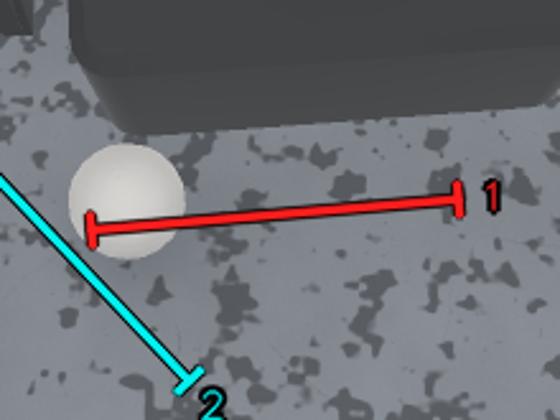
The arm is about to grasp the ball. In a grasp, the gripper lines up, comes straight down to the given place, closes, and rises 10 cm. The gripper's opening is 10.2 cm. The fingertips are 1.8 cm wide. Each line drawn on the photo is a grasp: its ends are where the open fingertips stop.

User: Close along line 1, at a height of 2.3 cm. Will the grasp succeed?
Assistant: No
